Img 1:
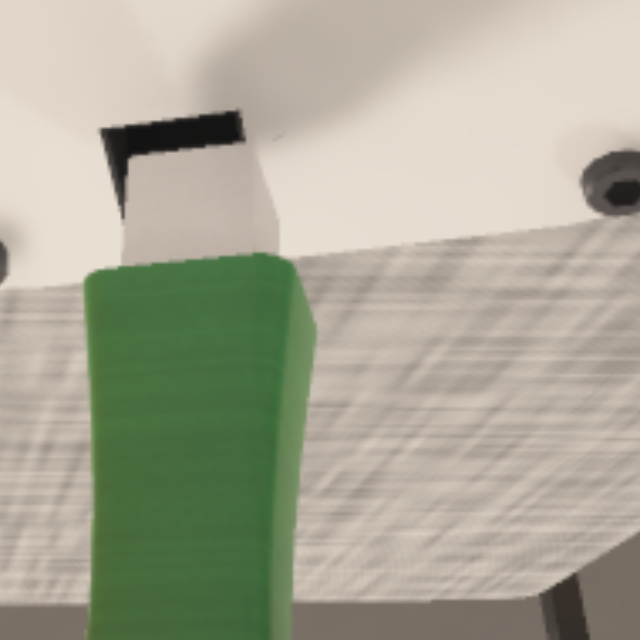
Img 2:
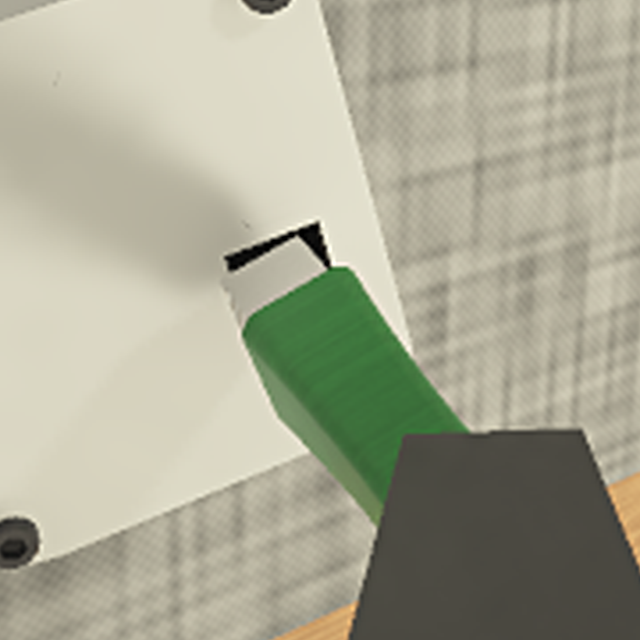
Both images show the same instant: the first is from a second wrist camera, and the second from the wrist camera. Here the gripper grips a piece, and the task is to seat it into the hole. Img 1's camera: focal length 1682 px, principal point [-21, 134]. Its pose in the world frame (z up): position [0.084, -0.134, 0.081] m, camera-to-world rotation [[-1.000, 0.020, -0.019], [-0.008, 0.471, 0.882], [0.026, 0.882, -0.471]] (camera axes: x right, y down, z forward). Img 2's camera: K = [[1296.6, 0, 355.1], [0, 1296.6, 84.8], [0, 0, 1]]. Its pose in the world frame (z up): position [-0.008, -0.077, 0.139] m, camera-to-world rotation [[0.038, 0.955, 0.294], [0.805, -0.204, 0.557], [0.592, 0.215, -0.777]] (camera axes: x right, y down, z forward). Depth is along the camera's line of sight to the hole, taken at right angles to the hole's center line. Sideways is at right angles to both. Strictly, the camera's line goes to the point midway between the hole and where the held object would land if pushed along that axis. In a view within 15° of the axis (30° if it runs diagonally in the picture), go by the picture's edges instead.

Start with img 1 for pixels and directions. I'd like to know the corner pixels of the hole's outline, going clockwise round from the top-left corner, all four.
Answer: [105, 132], [235, 114], [251, 205], [128, 220]
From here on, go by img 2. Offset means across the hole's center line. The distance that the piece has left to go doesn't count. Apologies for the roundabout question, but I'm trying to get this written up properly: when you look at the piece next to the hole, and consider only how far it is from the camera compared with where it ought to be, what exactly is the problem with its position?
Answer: It's too close to the camera
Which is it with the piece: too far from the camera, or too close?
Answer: Too close to the camera, 2.7 mm.
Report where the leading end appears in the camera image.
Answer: [271, 289]
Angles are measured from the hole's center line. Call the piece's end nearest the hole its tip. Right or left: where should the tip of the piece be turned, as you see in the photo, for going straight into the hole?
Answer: right
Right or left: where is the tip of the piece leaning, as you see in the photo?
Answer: left
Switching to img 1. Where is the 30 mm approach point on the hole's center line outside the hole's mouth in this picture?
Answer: [193, 439]
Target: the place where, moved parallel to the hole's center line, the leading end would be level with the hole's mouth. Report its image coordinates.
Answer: [202, 147]
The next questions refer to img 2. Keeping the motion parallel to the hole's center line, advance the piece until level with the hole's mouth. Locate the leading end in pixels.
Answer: [261, 271]
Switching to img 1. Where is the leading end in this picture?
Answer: [204, 184]
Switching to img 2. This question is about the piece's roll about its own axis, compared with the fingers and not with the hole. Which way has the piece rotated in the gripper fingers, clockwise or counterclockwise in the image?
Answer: Counterclockwise
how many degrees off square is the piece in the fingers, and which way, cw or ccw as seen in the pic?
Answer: 14.6° ccw
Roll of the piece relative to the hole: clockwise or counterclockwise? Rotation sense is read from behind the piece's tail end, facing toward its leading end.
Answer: Counterclockwise
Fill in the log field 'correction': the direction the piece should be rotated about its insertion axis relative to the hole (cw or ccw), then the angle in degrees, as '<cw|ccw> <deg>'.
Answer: cw 5.1
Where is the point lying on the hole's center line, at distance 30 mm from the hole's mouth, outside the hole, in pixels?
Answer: [358, 416]
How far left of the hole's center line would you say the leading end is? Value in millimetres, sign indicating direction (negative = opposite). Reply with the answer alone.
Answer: 2.0
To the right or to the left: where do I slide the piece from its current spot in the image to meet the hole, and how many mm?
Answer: To the right, 2.0 mm
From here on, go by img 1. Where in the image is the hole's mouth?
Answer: [179, 169]
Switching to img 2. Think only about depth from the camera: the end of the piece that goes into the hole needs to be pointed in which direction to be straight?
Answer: Away from the camera
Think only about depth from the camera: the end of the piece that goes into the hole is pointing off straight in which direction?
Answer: Toward the camera
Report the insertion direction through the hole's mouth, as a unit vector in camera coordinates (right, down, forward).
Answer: [-0.31, -0.34, 0.89]
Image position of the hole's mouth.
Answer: [284, 279]
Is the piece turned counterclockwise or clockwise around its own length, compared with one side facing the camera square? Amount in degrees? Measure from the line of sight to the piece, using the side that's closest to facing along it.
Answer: 11.9° clockwise
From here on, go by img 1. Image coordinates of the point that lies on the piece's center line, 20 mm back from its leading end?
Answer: [198, 385]
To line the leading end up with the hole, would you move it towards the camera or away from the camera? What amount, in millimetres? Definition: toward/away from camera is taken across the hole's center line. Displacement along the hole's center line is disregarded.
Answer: 2.6 mm away
